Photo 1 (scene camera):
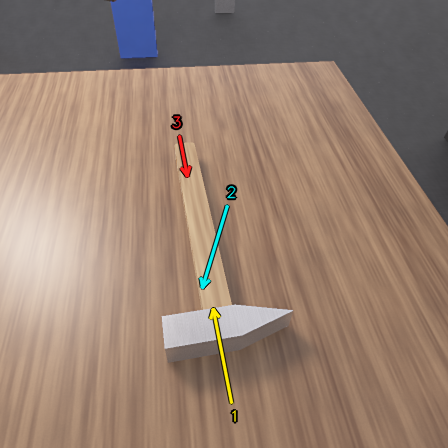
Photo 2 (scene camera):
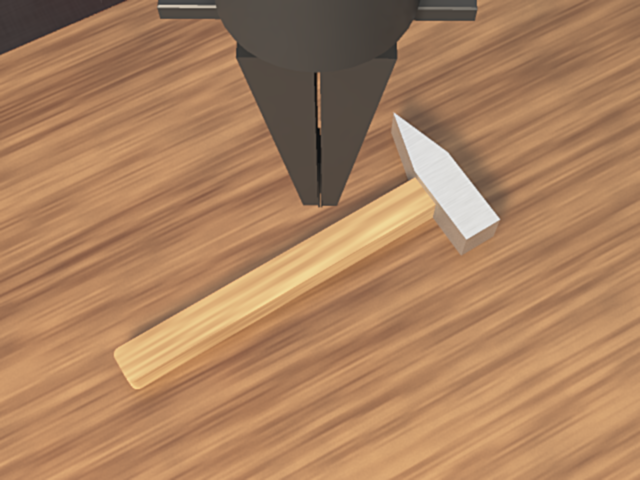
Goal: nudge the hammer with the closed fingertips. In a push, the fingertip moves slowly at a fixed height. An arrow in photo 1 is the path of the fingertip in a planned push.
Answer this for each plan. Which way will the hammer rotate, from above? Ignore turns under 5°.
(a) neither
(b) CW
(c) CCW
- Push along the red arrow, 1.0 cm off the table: a
